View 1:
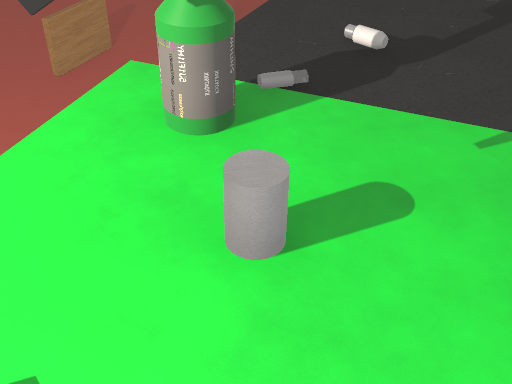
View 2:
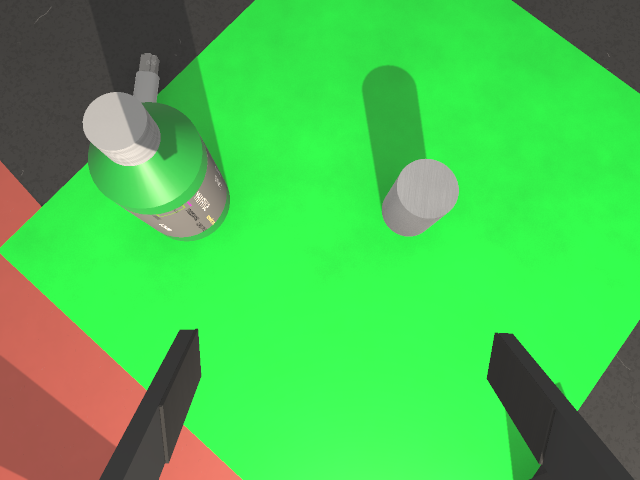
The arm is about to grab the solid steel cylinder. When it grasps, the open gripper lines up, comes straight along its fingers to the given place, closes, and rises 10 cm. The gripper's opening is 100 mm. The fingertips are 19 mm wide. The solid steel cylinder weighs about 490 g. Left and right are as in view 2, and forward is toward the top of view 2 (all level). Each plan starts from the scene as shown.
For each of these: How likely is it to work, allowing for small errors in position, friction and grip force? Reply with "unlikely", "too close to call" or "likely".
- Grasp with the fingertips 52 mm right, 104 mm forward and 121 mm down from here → likely
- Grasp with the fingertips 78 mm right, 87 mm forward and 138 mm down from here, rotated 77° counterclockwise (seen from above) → too close to call
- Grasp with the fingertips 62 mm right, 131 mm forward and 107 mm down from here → unlikely
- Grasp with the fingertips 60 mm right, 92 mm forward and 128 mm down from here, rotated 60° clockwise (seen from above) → likely
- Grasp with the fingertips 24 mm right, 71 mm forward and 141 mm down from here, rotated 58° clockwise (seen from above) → unlikely
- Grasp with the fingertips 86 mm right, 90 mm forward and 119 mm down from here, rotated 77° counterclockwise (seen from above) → unlikely
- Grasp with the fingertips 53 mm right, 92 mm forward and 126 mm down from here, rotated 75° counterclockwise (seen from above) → likely
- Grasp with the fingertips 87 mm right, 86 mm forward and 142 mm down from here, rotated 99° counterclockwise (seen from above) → unlikely
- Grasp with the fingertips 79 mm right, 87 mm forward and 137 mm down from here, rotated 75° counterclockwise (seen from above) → unlikely
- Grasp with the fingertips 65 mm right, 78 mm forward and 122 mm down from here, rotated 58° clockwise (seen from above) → likely
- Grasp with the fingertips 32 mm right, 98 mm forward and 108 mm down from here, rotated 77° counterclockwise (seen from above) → unlikely
